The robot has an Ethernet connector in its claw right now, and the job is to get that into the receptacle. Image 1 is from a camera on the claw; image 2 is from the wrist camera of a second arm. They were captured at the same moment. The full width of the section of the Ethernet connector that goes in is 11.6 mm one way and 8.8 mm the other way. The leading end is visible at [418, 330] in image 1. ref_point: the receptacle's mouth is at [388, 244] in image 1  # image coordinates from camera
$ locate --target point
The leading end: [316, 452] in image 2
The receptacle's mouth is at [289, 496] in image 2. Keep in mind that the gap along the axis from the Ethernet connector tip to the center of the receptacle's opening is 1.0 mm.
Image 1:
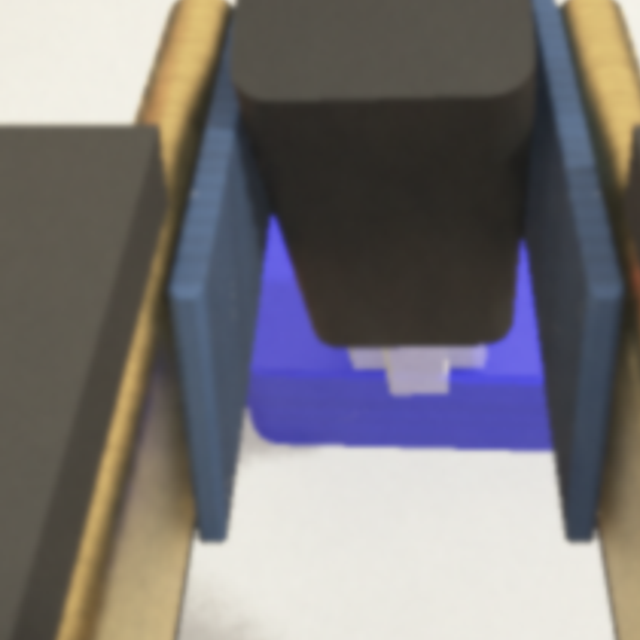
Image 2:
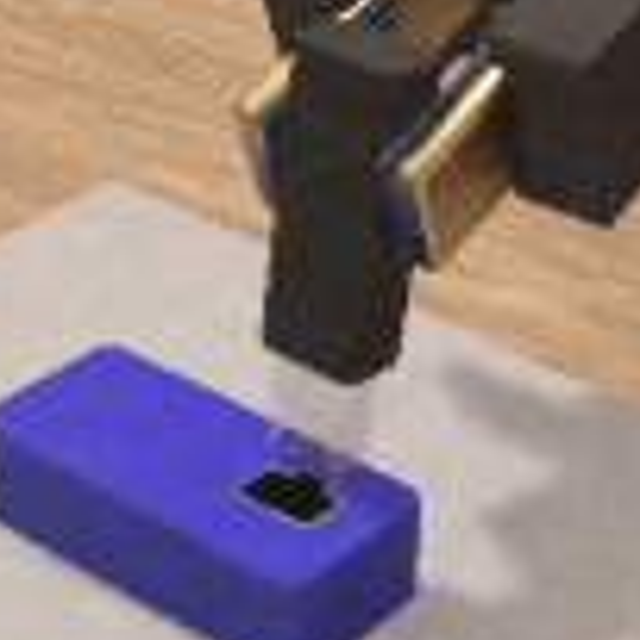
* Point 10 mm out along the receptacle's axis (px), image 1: [388, 189]
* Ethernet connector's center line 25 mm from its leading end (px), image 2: [338, 285]
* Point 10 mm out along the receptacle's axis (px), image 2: [287, 433]
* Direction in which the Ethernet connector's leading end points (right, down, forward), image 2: [-0.16, 0.78, 0.61]
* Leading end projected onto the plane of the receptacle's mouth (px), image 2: [316, 458]
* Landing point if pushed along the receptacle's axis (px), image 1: [418, 335]

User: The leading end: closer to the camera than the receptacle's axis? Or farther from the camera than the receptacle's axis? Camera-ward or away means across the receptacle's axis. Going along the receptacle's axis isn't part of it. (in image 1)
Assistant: Closer

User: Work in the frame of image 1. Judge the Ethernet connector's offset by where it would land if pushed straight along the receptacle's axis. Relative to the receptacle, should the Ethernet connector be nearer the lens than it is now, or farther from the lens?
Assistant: Farther

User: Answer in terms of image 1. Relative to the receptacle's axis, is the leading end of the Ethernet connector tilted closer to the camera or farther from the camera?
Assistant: Farther

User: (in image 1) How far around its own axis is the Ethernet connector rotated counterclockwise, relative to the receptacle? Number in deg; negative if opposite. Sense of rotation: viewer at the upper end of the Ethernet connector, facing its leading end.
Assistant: 2

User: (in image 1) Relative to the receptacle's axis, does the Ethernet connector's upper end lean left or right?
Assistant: Left
